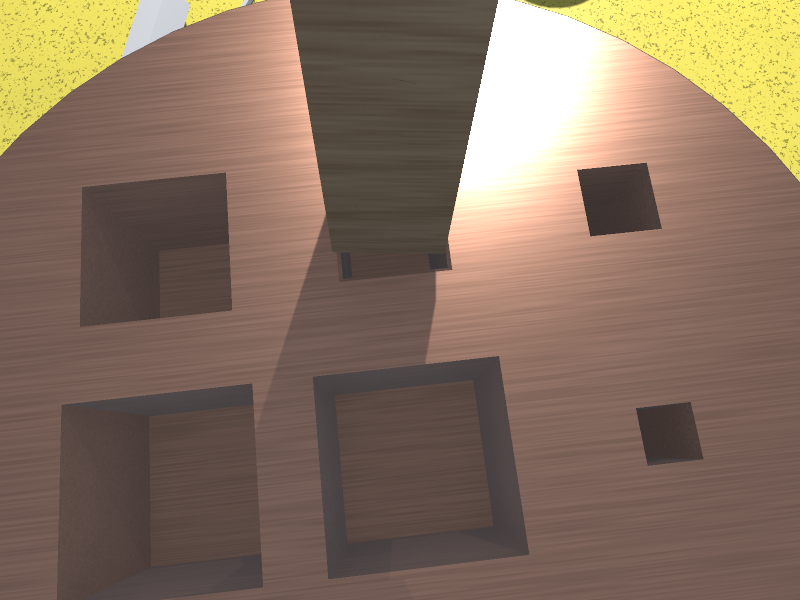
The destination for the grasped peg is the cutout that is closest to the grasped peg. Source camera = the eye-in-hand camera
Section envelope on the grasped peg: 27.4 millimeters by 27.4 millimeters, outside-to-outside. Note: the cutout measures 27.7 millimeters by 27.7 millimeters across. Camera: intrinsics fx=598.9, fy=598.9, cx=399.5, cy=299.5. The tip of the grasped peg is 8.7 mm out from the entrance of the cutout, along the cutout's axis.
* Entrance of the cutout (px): [389, 222]
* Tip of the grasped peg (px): [388, 204]
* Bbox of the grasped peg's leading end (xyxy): [332, 158, 444, 253]
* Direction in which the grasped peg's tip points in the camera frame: [-0.03, 0.38, 0.92]
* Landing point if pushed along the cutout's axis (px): [389, 217]
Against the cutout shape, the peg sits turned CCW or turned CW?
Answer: CW
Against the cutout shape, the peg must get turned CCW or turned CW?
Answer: CCW
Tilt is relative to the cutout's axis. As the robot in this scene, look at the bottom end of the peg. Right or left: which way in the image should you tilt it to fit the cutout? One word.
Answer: right
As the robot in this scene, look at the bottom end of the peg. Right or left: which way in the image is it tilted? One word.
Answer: left
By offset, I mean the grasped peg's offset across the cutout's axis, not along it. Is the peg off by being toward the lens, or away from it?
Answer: Away from the lens, 1.5 mm.
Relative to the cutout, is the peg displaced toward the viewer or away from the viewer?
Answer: Away from the viewer
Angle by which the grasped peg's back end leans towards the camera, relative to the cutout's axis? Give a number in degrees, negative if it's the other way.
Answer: -8
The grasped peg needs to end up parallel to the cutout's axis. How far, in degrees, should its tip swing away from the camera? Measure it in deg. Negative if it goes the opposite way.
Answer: 8
